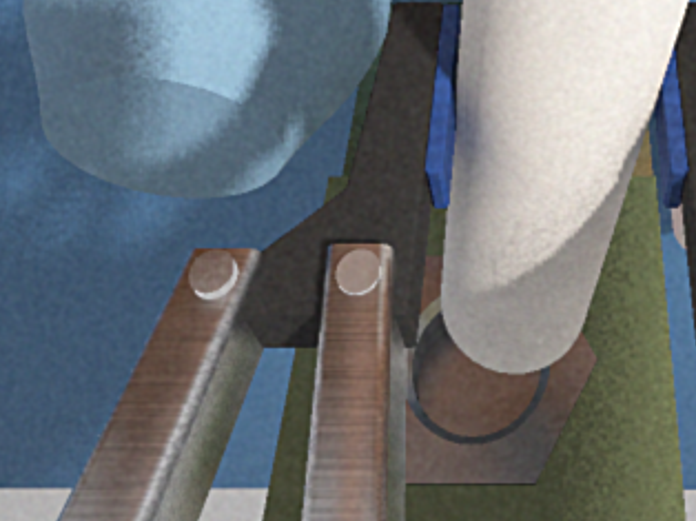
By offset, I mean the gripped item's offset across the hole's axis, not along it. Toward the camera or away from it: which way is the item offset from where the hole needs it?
Toward
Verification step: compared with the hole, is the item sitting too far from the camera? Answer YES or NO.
NO
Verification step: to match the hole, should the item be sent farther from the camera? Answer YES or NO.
YES
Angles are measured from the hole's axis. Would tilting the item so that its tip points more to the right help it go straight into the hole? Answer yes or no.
yes
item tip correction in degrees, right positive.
7
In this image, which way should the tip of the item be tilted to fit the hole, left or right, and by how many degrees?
Right, 7 degrees
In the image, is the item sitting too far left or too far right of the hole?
Right
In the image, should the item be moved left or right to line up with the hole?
Left
